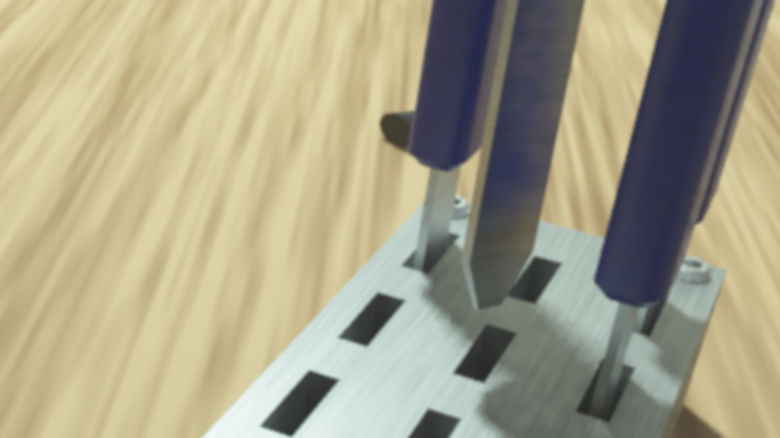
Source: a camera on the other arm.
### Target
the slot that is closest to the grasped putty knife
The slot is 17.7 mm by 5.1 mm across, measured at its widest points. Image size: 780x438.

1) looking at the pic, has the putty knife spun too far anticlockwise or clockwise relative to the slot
clockwise
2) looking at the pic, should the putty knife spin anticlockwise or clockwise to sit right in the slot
anticlockwise
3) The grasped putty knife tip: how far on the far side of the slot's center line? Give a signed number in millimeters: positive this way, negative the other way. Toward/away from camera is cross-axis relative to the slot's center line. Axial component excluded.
-4
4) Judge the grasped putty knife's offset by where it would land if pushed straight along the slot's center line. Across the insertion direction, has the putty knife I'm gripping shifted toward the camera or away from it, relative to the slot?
It has shifted toward the camera.
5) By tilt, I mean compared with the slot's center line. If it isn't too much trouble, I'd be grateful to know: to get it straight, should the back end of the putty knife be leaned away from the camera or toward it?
Toward
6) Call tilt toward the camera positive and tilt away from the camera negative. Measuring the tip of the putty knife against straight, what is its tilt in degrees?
+9°
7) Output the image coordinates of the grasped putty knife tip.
(487,306)
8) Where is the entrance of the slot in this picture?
(485,352)
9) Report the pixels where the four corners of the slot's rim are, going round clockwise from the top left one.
(486,323), (517,332), (484,383), (451,373)
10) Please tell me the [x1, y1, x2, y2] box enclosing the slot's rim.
[451, 323, 517, 383]
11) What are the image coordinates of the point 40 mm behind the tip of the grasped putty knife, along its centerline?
(541,31)
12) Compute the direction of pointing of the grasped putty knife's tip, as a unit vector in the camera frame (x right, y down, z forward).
[-0.09, 0.90, 0.42]
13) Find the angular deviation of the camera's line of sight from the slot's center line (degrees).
60°
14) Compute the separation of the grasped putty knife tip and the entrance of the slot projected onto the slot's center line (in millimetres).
10 mm
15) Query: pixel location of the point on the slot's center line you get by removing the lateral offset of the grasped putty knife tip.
(498,294)
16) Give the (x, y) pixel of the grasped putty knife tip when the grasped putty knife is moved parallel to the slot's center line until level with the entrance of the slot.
(475,365)
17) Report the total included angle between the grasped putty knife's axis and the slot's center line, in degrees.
9°
